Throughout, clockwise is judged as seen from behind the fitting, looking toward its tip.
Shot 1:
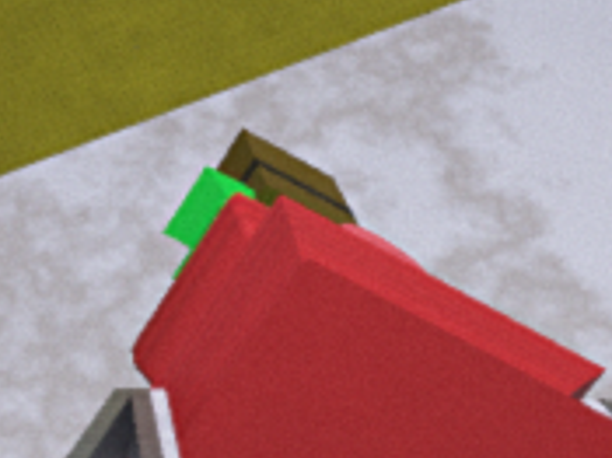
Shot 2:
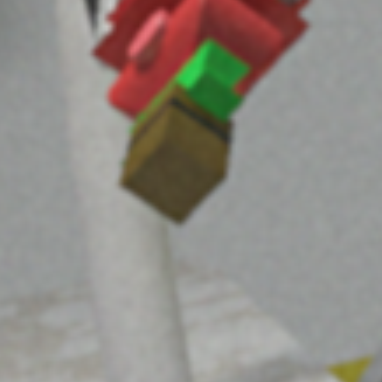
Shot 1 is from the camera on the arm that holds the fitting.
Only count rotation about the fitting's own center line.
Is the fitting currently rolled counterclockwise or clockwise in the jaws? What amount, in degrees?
Clockwise, 28°
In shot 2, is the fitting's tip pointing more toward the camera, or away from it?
Toward
